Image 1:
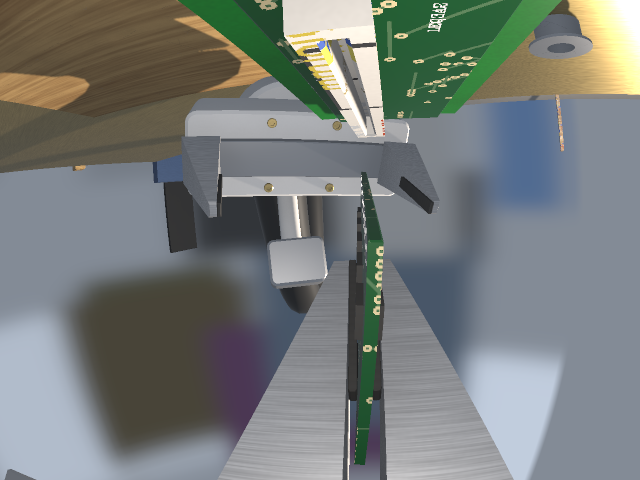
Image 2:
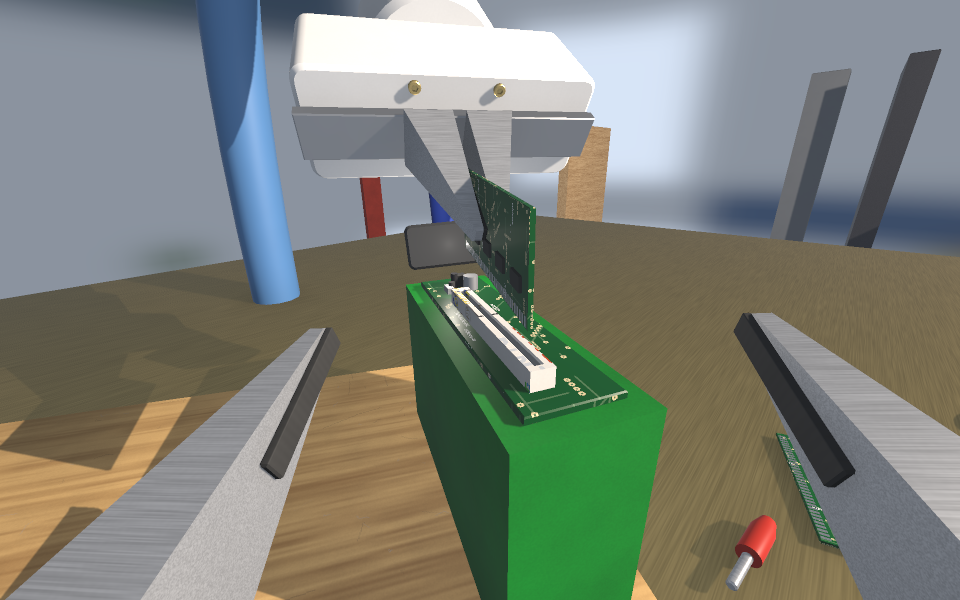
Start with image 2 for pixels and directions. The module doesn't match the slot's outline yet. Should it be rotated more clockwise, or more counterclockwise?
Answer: It should be rotated more counterclockwise.

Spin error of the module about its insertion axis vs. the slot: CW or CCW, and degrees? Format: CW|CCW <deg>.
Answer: CW 5

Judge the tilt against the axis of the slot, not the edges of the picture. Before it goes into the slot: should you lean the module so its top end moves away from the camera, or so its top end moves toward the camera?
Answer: away

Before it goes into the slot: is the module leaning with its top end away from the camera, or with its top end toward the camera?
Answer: toward

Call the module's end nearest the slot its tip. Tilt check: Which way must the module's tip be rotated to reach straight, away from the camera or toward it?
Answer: The tip must be rotated 8° toward the camera.
